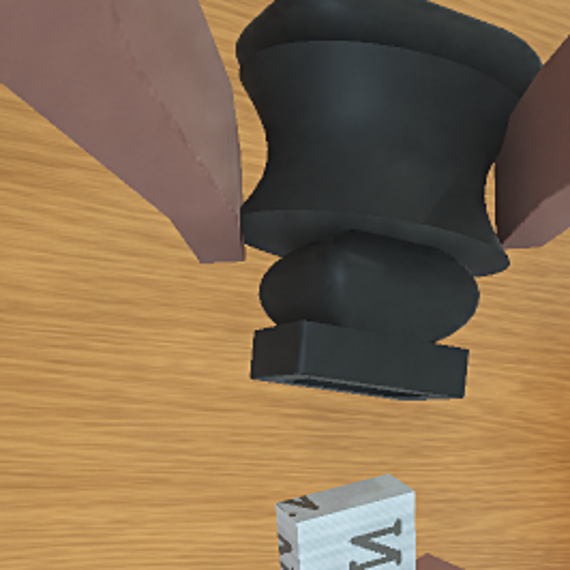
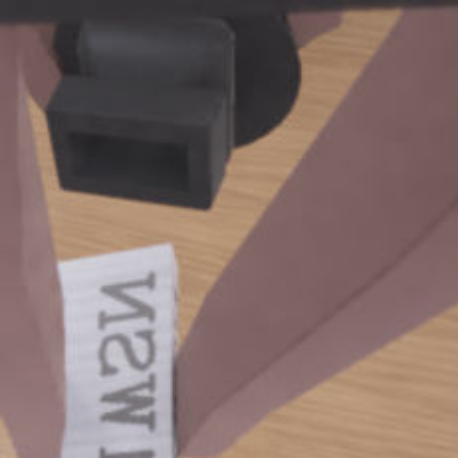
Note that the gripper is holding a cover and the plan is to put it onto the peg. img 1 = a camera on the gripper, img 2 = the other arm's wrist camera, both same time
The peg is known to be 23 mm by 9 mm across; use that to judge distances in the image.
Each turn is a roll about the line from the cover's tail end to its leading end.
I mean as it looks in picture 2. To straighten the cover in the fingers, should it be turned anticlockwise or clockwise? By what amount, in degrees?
anticlockwise, 27.0°
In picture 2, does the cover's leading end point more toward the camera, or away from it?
toward
